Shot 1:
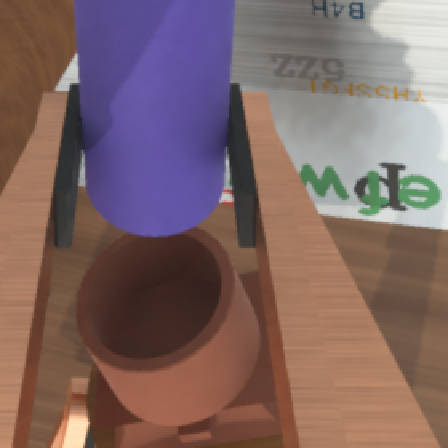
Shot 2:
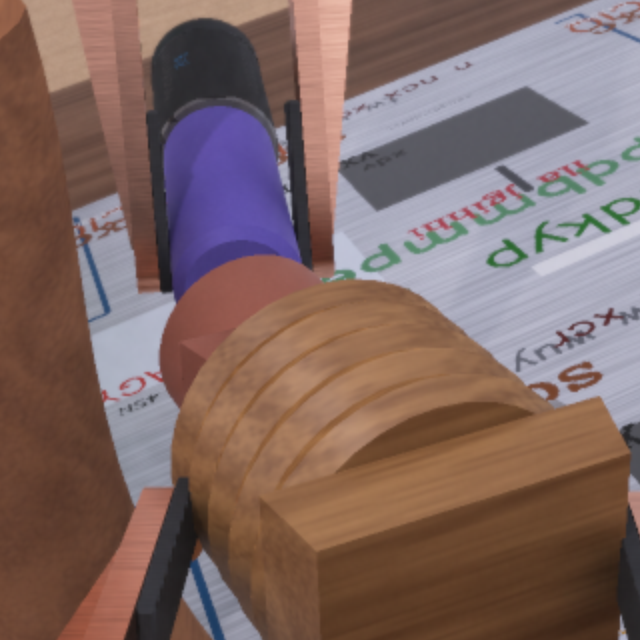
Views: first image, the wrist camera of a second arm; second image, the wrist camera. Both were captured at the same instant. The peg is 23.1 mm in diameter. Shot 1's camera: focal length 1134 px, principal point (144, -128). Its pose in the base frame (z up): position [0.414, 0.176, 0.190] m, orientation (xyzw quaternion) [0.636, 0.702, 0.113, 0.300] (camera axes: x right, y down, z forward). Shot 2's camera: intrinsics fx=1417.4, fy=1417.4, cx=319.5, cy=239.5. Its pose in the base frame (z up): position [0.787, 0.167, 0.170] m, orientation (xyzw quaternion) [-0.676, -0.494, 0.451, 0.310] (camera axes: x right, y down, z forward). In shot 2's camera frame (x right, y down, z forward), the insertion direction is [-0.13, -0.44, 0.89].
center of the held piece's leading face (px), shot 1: (153, 292)
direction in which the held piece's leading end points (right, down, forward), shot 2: [-0.42, -0.37, 0.83]
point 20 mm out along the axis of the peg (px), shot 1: (155, 252)
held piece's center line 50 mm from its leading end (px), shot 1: (228, 432)
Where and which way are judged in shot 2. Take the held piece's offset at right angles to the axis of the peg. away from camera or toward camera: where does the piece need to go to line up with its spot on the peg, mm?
away from camera, 4.5 mm
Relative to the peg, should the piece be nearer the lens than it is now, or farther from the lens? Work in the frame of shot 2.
Farther
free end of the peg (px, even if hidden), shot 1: (155, 183)
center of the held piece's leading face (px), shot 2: (248, 341)
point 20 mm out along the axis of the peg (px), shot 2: (249, 348)
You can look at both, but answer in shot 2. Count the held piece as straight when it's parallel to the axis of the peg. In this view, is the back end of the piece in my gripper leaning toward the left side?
No
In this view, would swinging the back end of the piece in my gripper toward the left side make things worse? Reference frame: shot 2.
No
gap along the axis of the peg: 25.4 mm
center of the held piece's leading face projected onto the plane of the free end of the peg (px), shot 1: (153, 206)
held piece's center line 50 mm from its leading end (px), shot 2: (396, 510)
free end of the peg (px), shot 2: (239, 289)
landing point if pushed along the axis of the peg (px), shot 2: (236, 266)
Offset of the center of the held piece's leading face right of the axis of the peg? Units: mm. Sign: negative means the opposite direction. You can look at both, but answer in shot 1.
-0.3
